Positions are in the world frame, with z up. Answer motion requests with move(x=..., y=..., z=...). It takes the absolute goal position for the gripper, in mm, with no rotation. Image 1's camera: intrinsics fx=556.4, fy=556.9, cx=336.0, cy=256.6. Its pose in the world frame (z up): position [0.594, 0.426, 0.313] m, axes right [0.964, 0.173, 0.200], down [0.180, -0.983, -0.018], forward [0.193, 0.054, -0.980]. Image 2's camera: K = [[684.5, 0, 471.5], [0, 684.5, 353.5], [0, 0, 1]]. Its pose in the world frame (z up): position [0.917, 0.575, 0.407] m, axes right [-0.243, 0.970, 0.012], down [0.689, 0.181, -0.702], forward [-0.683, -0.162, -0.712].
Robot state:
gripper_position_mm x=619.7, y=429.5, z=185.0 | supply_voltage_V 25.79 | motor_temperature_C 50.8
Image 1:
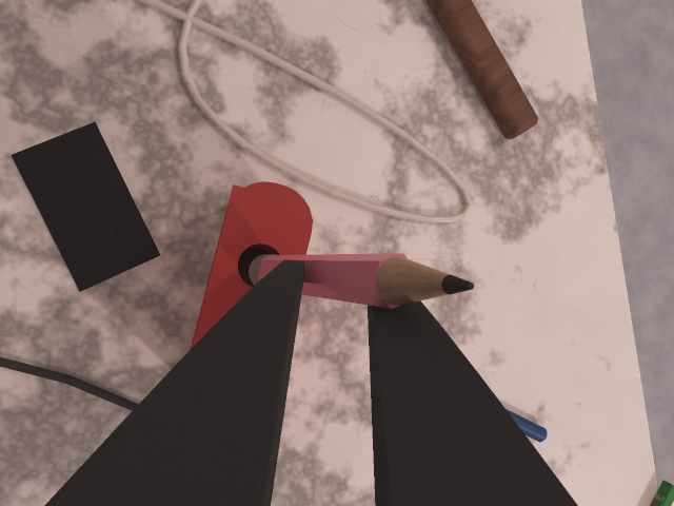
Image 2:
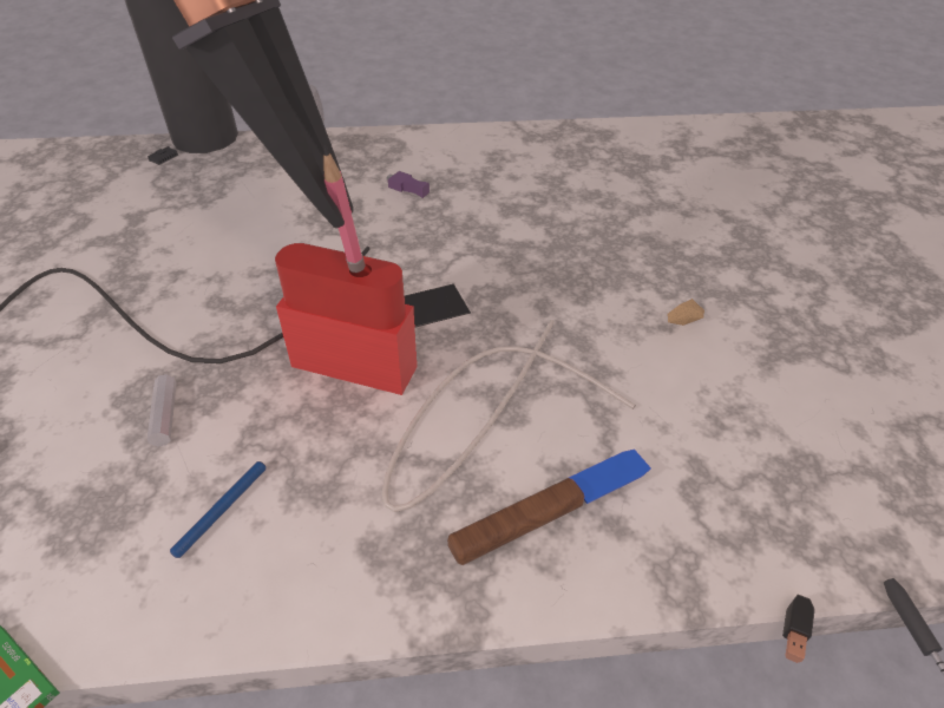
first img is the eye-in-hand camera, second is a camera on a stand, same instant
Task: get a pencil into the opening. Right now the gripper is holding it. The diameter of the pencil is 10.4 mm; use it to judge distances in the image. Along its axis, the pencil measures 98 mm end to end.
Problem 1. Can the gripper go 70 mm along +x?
move(x=689.7, y=429.5, z=185.0)
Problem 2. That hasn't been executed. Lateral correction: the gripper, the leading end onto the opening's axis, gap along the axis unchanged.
move(x=618.6, y=431.1, z=185.0)
